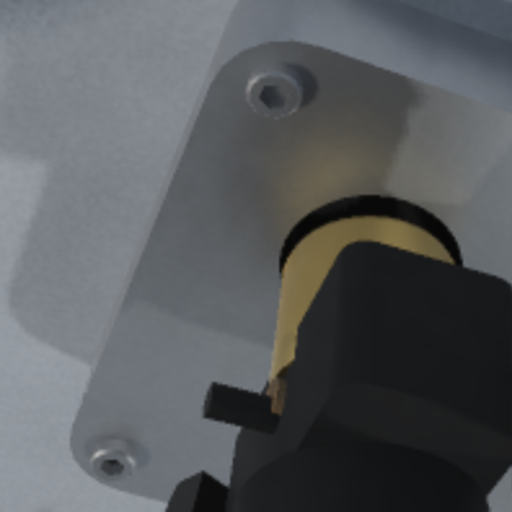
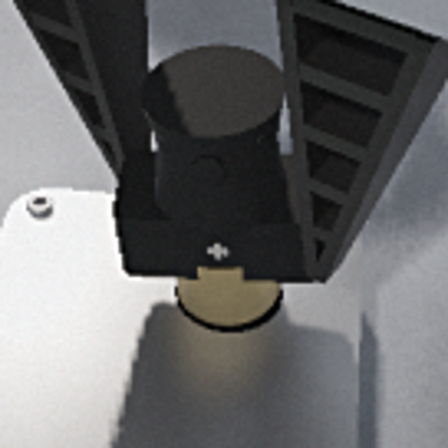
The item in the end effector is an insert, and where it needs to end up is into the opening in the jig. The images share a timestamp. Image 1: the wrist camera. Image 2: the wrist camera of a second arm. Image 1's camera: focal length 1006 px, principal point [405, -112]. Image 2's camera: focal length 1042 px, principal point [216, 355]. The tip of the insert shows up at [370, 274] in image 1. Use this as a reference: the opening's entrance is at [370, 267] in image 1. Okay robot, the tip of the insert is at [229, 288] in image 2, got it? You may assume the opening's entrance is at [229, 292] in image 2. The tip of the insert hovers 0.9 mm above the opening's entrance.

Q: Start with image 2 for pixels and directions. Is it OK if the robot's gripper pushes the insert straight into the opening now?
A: No. Swing the insert's rear end 5° right, pivoting on its tip. Then push it straight in.
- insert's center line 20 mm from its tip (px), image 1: [363, 482]
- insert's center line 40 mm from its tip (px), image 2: [213, 90]
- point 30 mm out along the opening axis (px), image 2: [237, 149]
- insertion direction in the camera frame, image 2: [-0.03, 0.64, 0.77]
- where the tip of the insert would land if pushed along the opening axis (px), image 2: [228, 292]
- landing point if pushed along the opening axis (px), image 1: [370, 267]
